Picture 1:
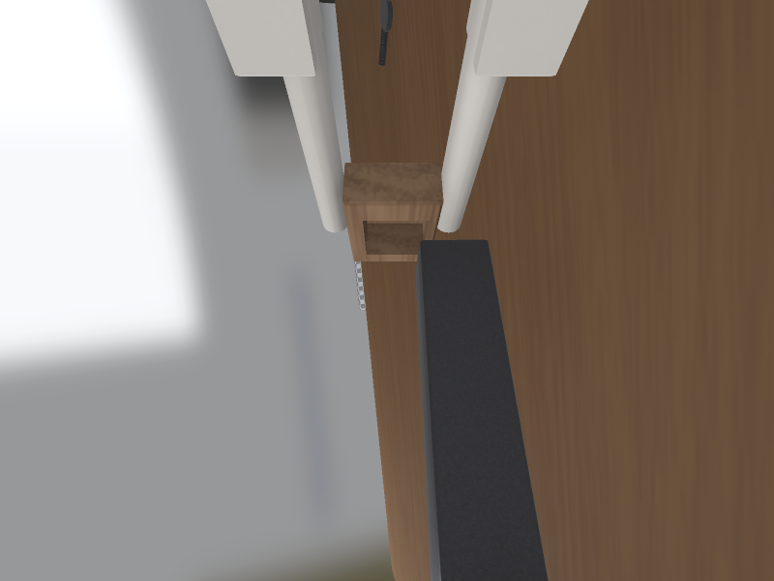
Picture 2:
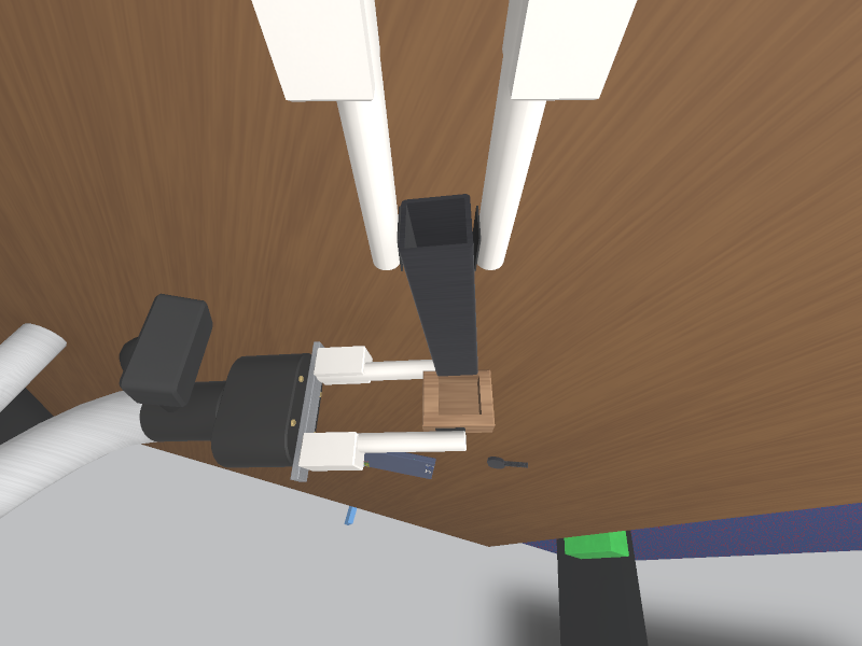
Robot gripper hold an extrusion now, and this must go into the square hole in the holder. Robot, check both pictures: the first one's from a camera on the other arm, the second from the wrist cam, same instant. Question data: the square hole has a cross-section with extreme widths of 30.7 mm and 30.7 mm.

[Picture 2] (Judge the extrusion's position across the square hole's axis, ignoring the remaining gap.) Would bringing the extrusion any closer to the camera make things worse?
No
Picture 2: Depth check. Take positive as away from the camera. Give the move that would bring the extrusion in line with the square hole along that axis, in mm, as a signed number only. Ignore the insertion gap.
-24.7
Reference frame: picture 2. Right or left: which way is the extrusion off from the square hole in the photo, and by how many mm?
Left, 3.0 mm
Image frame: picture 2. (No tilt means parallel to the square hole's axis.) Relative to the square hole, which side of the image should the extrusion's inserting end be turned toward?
Left
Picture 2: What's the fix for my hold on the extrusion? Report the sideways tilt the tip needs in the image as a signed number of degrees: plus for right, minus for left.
-4.3°
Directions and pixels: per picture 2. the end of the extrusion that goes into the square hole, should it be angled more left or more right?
left
